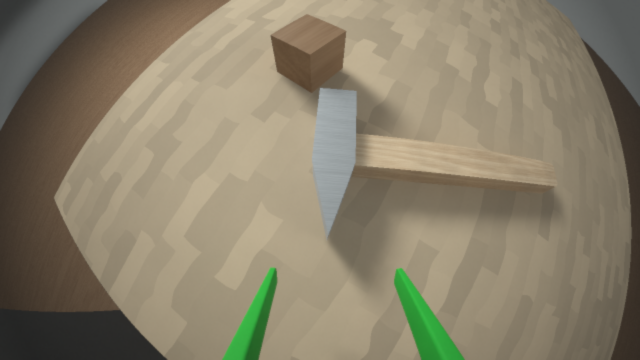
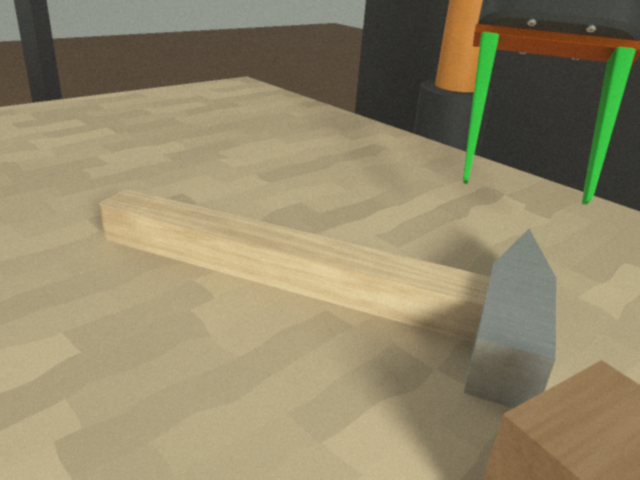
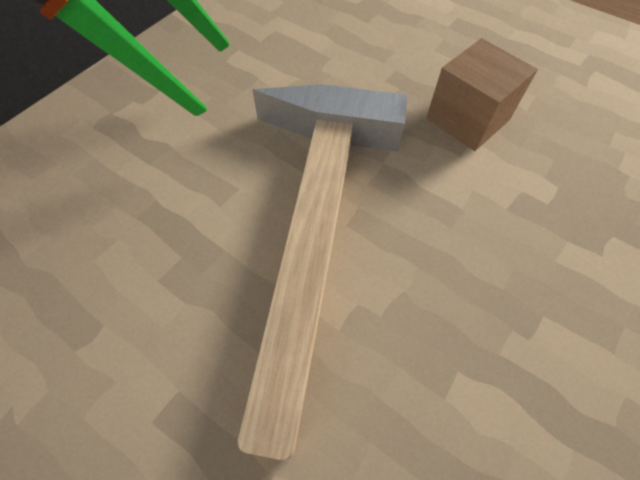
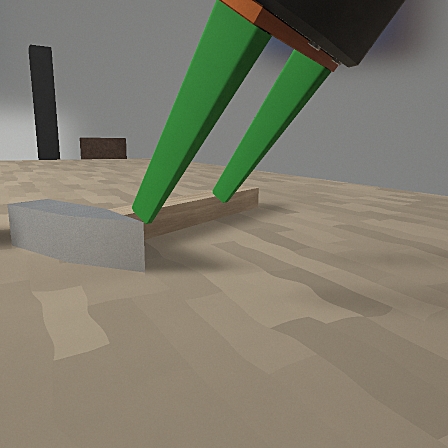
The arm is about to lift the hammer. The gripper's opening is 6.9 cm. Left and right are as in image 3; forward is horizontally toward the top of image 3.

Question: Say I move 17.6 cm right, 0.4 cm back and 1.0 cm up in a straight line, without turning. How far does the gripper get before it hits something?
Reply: All the way
